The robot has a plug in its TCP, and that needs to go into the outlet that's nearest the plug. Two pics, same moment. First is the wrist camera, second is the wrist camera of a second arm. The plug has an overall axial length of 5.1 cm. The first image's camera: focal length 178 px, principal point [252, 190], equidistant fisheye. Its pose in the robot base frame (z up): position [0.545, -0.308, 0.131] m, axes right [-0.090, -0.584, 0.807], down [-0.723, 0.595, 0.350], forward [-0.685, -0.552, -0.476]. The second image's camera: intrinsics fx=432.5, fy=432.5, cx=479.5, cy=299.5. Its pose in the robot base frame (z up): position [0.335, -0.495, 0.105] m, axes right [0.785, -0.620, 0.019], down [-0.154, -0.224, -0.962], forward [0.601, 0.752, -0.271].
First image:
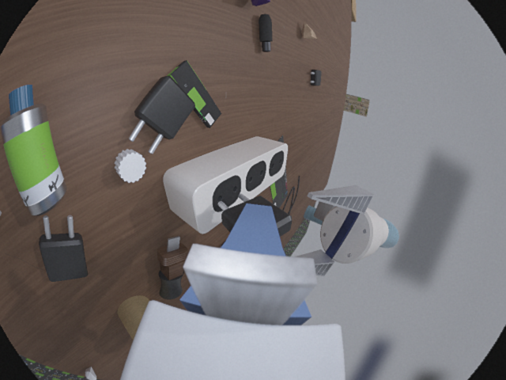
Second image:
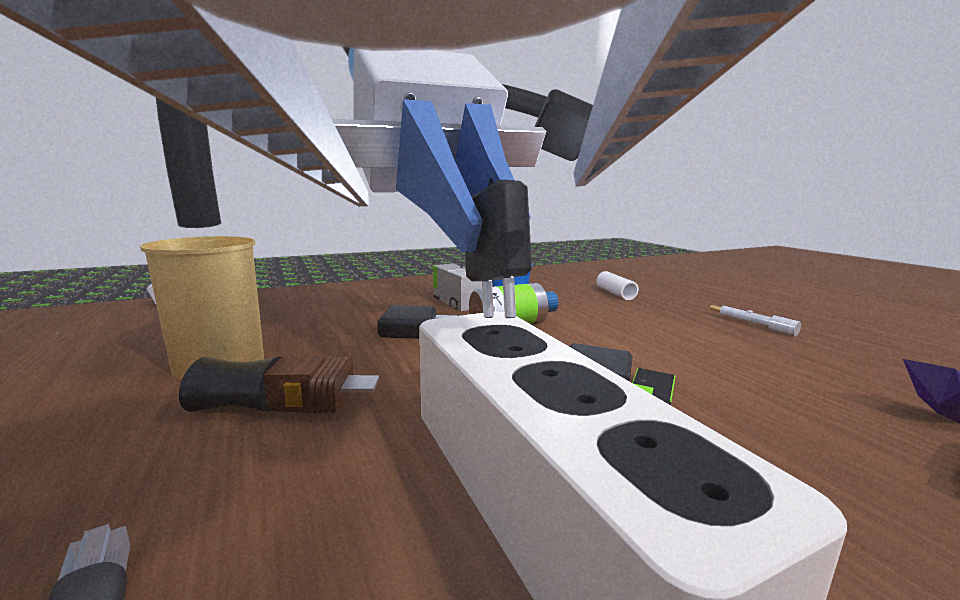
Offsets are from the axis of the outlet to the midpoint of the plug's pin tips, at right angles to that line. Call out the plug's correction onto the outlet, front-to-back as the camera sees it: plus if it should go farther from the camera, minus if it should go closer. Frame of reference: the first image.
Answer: +4 mm

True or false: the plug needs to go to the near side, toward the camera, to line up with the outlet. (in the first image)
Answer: False

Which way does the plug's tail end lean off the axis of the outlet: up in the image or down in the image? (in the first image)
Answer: down

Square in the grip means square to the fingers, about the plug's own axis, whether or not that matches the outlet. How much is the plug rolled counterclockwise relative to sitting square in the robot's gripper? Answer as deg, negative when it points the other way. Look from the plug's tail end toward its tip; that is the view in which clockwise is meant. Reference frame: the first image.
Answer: 1

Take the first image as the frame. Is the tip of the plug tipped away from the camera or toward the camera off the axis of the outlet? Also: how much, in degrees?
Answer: away, 14 deg

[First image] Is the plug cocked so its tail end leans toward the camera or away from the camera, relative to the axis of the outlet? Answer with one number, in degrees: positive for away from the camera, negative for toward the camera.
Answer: -14
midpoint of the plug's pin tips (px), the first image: [230, 199]
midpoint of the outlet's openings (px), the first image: [228, 193]
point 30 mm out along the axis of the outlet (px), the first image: [257, 208]
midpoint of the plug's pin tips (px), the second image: [499, 317]
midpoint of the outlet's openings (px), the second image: [503, 339]
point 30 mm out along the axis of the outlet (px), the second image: [506, 264]
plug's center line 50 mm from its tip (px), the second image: [492, 193]
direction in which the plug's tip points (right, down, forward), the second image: [0.05, 1.00, -0.01]
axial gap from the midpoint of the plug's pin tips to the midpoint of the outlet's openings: 7 mm
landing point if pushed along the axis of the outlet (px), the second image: [498, 335]
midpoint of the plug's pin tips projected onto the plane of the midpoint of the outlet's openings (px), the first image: [223, 196]
